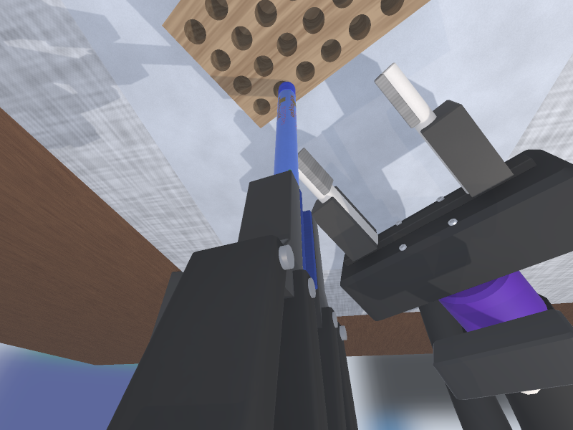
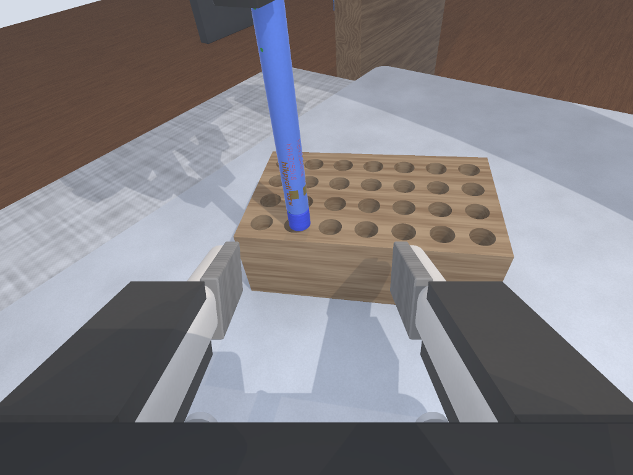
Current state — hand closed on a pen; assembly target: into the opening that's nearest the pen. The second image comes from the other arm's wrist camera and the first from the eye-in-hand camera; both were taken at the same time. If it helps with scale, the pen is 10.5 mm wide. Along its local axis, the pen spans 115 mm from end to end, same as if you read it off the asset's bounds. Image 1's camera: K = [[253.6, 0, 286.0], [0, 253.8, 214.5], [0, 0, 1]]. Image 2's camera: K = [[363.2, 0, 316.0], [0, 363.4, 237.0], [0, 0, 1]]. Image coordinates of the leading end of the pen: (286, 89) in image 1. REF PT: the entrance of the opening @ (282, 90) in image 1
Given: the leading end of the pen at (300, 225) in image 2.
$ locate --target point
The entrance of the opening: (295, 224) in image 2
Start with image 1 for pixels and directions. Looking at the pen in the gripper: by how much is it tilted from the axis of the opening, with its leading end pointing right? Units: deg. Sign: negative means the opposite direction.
0.0
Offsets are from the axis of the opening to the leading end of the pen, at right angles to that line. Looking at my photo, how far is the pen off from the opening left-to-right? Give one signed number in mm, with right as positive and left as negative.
+3 mm
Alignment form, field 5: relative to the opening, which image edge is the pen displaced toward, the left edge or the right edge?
Right edge
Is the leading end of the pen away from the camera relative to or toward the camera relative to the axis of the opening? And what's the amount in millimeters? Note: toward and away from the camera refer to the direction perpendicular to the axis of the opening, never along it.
Toward, 1 mm
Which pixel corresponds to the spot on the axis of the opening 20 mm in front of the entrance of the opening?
(281, 106)
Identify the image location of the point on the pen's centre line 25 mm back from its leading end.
(286, 110)
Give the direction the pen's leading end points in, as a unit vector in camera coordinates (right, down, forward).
[0.01, -0.77, 0.64]
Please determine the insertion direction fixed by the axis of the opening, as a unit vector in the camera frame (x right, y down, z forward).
[0.01, -0.77, 0.64]
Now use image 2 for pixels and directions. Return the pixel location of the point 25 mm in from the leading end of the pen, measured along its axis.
(294, 183)
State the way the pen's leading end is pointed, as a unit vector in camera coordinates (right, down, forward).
[0.08, 0.70, 0.71]
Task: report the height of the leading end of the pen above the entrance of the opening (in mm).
1 mm
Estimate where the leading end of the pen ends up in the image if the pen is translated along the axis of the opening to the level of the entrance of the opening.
(300, 226)
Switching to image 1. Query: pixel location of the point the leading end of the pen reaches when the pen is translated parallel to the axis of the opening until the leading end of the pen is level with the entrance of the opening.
(286, 88)
